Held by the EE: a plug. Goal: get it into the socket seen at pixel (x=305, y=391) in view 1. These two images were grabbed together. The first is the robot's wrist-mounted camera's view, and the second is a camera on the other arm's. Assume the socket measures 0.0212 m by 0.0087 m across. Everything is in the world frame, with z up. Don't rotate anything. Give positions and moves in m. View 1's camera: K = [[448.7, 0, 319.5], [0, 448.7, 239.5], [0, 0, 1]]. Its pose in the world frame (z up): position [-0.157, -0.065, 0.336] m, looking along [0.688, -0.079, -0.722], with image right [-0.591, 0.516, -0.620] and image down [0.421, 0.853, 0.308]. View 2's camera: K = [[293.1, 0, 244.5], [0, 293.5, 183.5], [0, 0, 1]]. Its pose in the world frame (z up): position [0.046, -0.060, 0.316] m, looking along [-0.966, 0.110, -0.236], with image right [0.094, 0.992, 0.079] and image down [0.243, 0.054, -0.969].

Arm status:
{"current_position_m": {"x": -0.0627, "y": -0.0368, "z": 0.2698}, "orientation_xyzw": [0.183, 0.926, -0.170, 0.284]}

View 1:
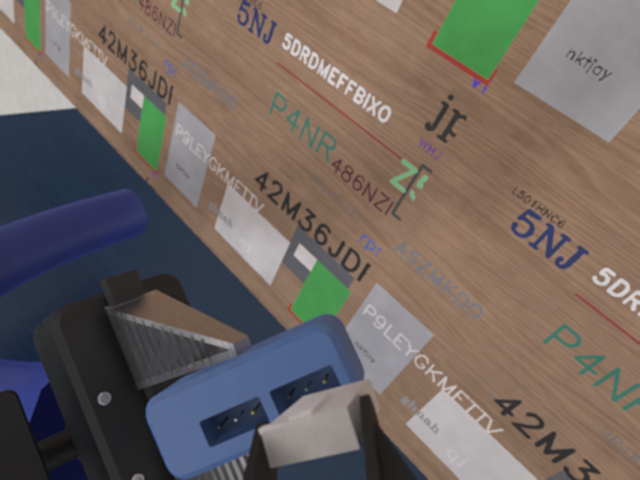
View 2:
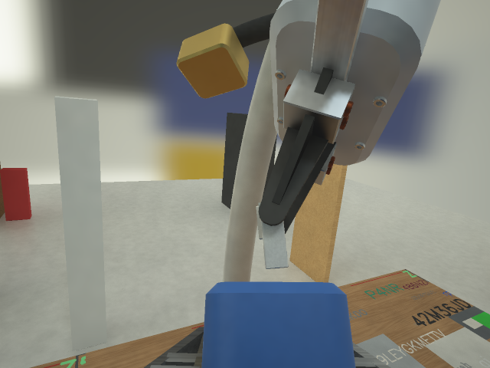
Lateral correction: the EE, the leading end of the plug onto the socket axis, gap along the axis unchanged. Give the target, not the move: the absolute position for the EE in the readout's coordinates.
{"x": -0.0546, "y": -0.0419, "z": 0.2760}
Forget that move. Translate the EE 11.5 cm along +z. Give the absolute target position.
{"x": -0.0627, "y": -0.0368, "z": 0.3848}
